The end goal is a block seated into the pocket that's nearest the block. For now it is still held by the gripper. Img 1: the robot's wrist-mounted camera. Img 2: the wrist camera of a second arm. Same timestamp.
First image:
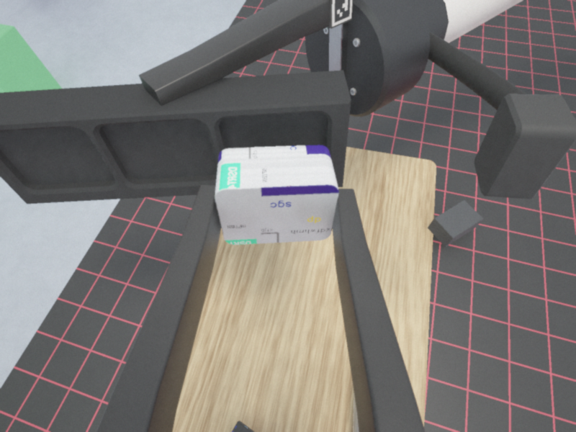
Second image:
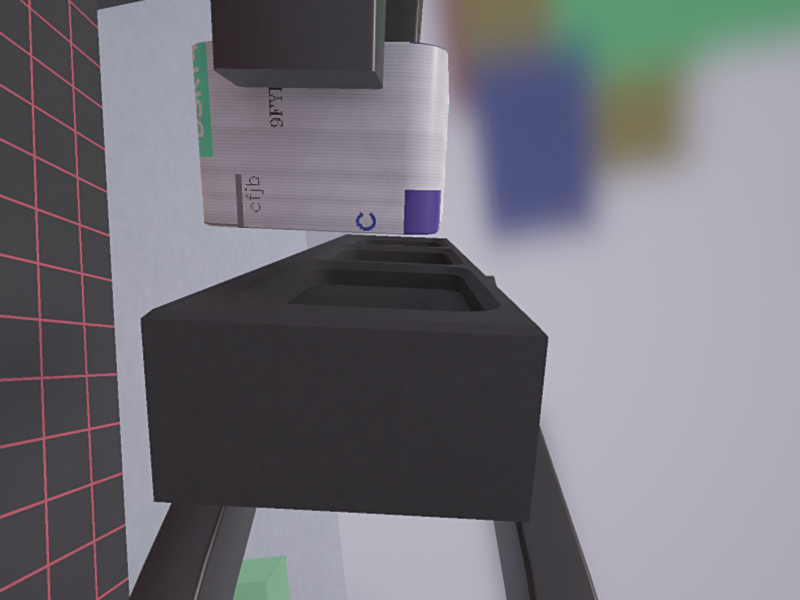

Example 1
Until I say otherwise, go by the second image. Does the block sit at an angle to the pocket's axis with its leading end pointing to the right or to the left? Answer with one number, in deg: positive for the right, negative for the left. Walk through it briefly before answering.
Leading end at (347, 218)
20 mm back along its center line: (347, 119)
If it were straight, that would be at (348, 120)
The difference has a component of 1.0 px to the left
At about 4.91 px/mm, that's 1.0 / 4.91 = 0.2 mm
Its back end leans asin(0.2 / 20) = 1° that way, so its leading end points to the right
Answer: 1
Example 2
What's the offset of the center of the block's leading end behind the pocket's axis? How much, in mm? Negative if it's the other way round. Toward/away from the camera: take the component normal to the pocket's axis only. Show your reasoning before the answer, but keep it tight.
The second image: leading end at (347, 218), pocket at (379, 279)
The first image: leading end at (275, 177), pocket at (275, 150)
Let g be the gap along the axis, d the offset away from the second image's camera, and s the offset to the right in the second image
s ≈ -7.2 mm
In the second image it looks 12.8 mm out along the axis: 0.99 g + 0.15 d + 0.01 s = 12.8
In the first image it looks -0.2 mm across the axis (right is positive): -0.98 d - 0.2 s = -0.2
Solving: g = 12.7 mm, d = 1.7 mm
Answer: 1.7
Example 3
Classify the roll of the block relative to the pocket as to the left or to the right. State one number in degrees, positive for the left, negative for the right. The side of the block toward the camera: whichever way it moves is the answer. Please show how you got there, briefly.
Across its leading end, its midline runs from (257, 214) to (441, 222)
Matched to the pocket, that would run from (254, 215) to (440, 221)
So it's rolled about 4° to the left
Answer: 4
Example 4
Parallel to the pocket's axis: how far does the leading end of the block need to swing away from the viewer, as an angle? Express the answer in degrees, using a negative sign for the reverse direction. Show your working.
If it were straight, the block would be seen about 88° from end-on
It's seen about 85° from end-on
Its back end leans 88 - 85 = 3° toward the viewer, so its leading end points away from the viewer
Answer: -3
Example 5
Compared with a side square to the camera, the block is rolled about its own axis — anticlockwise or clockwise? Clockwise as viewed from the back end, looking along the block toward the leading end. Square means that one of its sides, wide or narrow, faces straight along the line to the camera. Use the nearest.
clockwise
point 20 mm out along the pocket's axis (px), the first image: (275, 176)
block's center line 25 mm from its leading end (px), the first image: (277, 213)
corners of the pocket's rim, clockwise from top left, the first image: (215, 120), (328, 113), (326, 176), (231, 181)
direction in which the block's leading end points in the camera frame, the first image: [-0.07, -0.76, 0.65]
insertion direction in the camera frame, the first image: [-0.02, -0.76, 0.65]
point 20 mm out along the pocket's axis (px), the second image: (382, 184)
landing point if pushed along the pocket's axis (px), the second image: (346, 277)
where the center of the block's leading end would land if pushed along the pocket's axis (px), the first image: (275, 161)
